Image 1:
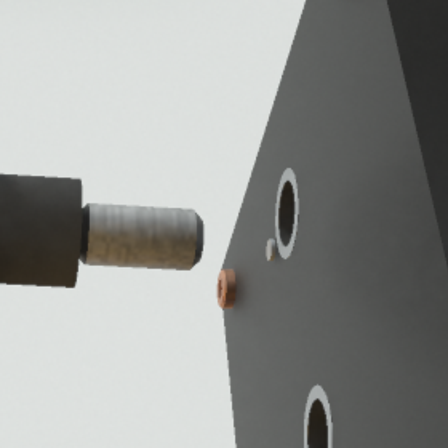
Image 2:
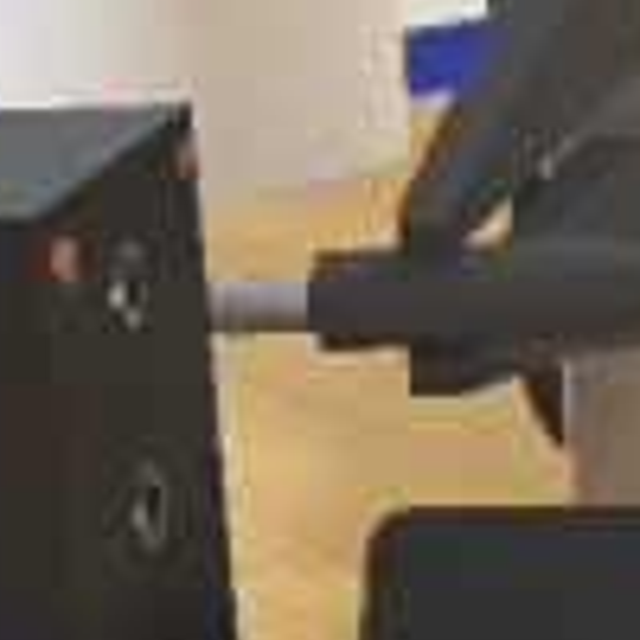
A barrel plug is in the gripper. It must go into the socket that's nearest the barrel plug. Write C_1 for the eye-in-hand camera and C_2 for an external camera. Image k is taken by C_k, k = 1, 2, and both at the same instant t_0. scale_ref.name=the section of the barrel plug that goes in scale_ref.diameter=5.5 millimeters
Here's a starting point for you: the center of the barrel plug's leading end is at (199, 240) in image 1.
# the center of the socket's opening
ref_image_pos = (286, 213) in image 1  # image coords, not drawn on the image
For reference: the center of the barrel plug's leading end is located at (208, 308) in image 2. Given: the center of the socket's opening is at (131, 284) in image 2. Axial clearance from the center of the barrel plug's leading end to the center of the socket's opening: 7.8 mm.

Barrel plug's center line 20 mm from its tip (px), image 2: (414, 296)
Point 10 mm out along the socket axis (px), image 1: (175, 210)
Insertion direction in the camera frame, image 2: [-0.98, 0.01, 0.21]
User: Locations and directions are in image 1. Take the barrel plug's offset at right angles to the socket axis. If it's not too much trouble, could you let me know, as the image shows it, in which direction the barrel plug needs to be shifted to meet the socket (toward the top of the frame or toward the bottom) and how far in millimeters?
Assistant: Toward the top of the frame, 3 mm
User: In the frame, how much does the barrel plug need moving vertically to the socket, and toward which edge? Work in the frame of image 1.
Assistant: 3 mm, toward the top edge
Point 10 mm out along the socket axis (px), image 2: (232, 281)
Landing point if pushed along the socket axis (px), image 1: (286, 242)
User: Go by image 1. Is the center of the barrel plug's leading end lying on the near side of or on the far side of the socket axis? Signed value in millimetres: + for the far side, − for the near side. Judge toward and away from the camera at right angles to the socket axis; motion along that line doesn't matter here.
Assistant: 0
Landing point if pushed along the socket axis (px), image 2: (130, 310)
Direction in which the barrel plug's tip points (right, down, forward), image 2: [-0.98, 0.03, 0.18]
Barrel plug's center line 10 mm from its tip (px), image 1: (88, 234)
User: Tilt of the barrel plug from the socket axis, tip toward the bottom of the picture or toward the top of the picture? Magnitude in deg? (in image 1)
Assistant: 2° down
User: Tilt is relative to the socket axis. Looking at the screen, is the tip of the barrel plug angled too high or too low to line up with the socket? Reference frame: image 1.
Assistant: Too low
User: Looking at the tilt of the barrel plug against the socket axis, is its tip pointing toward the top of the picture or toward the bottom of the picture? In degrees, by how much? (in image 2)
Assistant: 1° down
